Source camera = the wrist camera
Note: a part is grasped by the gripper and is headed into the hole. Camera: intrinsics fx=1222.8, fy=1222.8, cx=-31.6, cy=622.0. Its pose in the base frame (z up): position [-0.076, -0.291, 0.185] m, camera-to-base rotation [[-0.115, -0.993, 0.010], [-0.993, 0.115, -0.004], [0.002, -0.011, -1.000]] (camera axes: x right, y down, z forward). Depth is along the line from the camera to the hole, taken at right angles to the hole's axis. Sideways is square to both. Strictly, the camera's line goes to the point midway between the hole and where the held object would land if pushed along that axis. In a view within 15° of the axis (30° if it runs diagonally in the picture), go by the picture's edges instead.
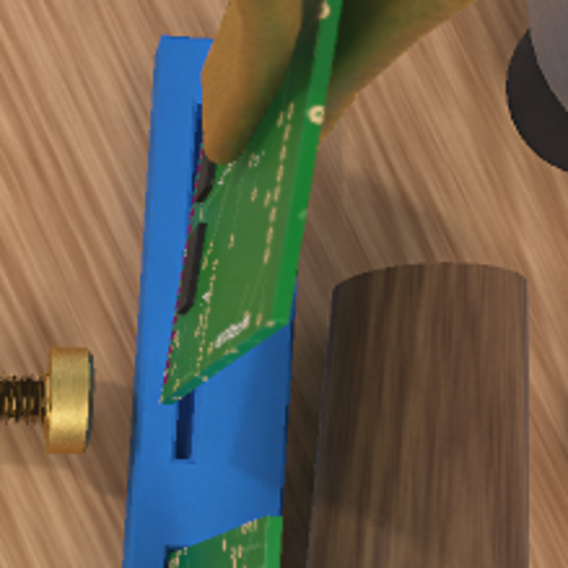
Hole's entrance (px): (194, 279)
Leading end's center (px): (195, 214)
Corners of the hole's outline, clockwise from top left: (197, 101), (214, 102), (191, 458), (175, 457)
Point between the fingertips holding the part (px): (255, 116)
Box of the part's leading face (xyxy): [160, 24, 232, 401]
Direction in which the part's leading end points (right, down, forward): [0.00, -0.06, 1.00]
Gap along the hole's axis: 12.7 mm
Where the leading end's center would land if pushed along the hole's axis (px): (179, 245)

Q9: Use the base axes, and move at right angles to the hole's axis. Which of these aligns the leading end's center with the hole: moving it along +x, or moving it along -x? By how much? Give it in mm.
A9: 5.3 mm -x

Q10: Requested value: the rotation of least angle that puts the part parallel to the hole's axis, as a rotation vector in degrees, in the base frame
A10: [1, 4, 0]

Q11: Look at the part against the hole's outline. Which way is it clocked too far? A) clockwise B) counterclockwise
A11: A

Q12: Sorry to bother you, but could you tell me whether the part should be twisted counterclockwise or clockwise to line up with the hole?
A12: Counterclockwise

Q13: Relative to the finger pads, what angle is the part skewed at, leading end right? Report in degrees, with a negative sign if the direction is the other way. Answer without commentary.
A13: 0

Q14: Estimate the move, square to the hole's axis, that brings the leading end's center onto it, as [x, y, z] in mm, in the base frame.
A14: [-5.3, -1.6, 0.0]

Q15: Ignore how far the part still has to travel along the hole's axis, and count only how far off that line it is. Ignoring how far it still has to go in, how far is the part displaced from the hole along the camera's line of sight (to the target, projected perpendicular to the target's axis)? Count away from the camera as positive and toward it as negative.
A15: +3.2 mm

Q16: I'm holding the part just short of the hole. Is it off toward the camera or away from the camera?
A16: It's off away from the camera.

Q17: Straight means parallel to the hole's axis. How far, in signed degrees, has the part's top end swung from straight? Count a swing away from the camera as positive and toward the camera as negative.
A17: -4°

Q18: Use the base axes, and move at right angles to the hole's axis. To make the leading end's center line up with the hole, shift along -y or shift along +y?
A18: -y

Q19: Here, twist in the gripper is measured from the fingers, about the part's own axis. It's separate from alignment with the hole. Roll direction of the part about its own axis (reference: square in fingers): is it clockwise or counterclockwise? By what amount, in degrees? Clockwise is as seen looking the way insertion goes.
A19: 10 deg clockwise
